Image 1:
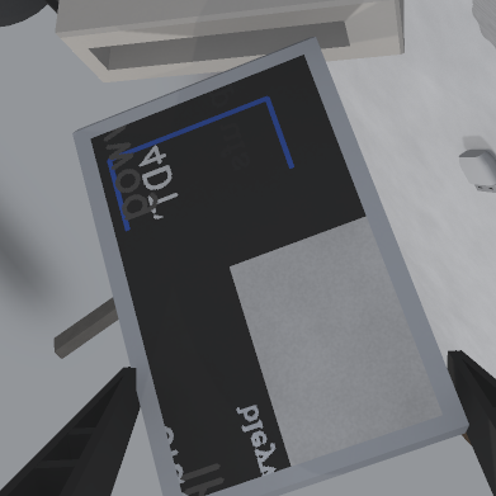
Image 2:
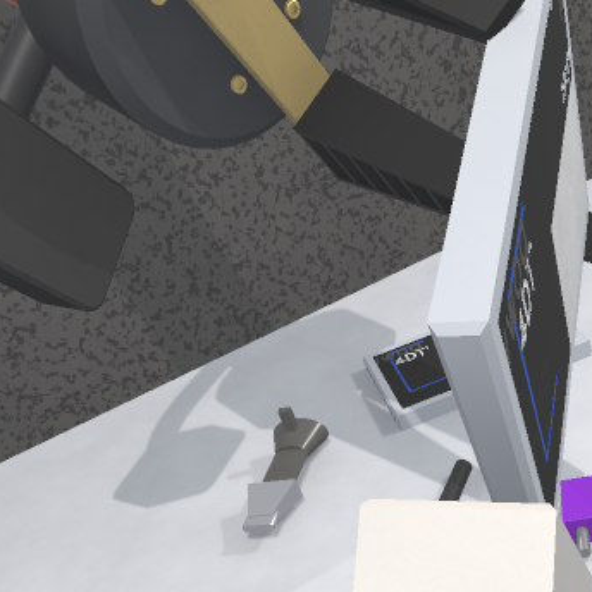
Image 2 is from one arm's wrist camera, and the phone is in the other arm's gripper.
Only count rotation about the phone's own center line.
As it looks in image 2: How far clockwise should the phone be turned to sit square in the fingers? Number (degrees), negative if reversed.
-9
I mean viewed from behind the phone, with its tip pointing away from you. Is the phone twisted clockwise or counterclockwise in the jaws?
counterclockwise
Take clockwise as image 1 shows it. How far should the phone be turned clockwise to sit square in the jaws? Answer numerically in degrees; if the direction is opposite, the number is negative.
9
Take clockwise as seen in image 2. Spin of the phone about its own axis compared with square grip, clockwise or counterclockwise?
clockwise
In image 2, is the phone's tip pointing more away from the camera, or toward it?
toward
